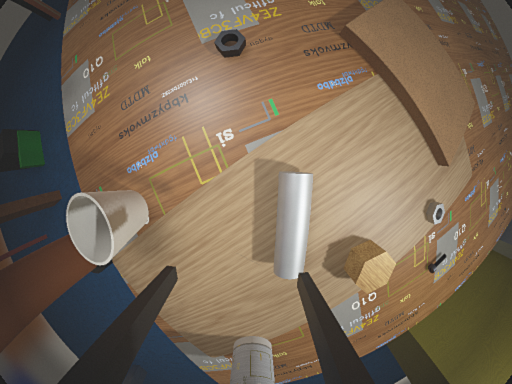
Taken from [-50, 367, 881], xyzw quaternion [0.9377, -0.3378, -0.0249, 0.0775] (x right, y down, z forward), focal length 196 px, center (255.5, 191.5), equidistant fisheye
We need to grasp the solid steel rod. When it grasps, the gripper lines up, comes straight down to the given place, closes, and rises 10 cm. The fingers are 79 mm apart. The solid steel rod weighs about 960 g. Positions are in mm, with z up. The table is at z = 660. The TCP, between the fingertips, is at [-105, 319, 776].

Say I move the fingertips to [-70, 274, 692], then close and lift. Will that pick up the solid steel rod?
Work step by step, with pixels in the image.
Open fingertips: [259, 241] and [330, 240]
Their height above the table: 32 mm
Way in: clear.
The fingers overlap it by 5 mm from their tips.
They meet a corner or a slope.
That's too steep for friction to hold.
Answer: No.

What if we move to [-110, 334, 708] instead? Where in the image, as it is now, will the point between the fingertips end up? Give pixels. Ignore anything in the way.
[227, 228]

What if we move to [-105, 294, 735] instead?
[259, 269]

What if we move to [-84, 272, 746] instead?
[296, 278]

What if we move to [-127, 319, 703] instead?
[226, 247]

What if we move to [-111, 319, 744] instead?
[234, 257]

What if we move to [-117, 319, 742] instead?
[228, 261]

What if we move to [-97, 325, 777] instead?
[239, 264]

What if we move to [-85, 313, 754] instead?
[264, 250]
